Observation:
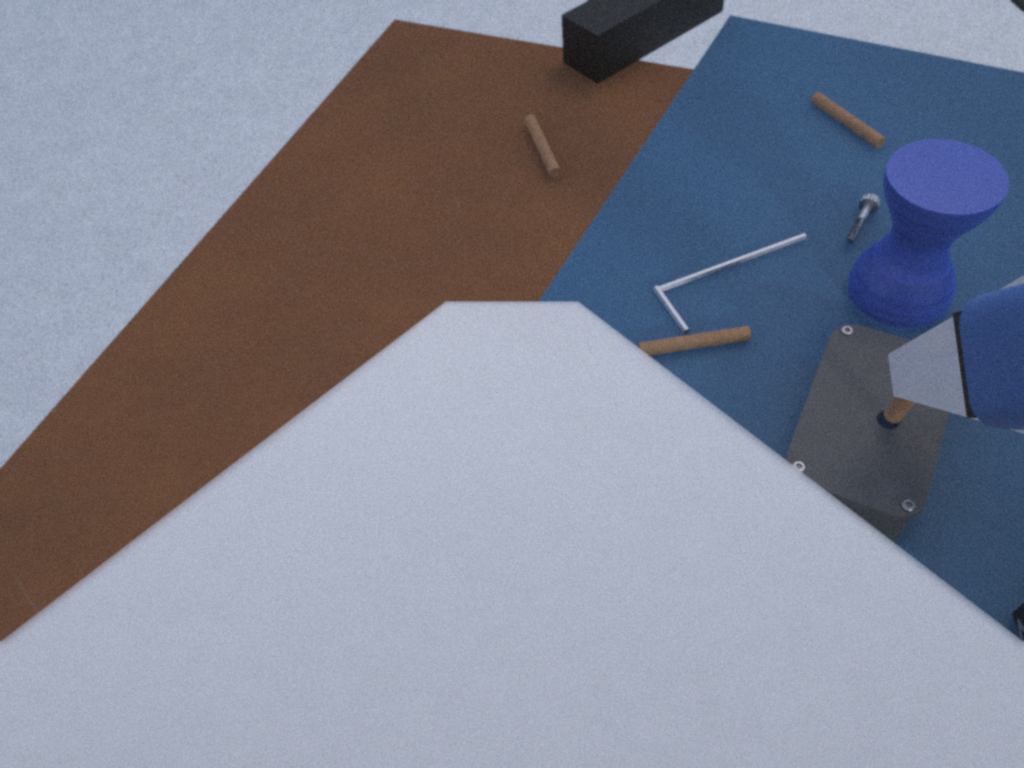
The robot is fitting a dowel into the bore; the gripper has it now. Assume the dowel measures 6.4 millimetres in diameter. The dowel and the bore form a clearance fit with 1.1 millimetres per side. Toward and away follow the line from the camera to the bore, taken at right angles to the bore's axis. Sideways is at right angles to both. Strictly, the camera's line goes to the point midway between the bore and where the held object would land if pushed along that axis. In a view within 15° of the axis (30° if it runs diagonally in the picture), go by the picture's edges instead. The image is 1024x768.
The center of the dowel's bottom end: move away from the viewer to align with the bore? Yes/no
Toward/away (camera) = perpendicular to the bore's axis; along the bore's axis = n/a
Yes
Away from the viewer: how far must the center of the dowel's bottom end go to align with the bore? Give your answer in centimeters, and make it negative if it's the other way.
0.1
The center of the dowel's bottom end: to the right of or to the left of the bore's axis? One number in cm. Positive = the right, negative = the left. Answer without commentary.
0.1
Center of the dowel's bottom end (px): (892, 415)
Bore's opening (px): (888, 419)
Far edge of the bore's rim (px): (892, 411)
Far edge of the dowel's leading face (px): (895, 410)
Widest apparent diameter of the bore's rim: 25 px
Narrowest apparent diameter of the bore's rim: 18 px
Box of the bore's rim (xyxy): [876, 410, 900, 429]
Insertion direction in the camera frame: [0.09, 0.59, 0.80]
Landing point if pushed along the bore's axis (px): (889, 422)
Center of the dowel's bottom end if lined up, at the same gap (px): (891, 413)
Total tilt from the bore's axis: 7°
